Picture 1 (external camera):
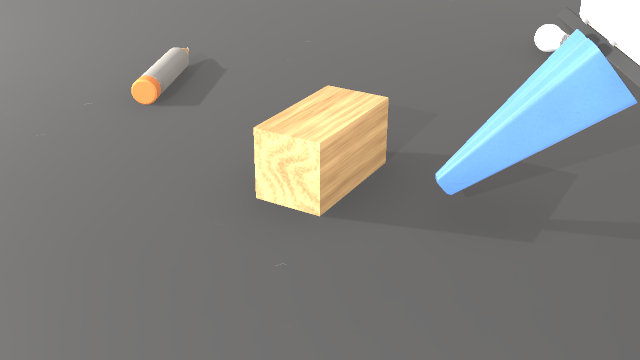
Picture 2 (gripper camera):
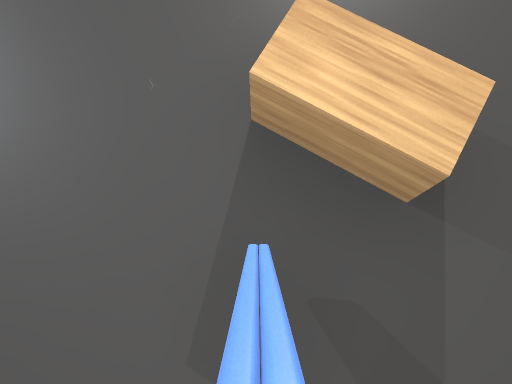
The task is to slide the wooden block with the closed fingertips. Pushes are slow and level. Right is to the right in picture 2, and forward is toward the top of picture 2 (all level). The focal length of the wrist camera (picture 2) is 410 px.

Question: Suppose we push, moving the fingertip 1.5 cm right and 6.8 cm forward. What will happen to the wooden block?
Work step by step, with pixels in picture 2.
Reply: The push goes from [258, 253] to [297, 73].
In picture 2, it goes mostly up.
The center of mass is at [358, 102]. Projected to the push's height, it's at [355, 107].
The push's line passes left of the center of mass.
Pushing up, left of the center of mass, turns it clockwise.
Answer: It slides, and turns clockwise by about 30° (seen from above).

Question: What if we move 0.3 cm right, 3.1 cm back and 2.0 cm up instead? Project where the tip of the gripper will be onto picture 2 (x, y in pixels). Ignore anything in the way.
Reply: [268, 361]
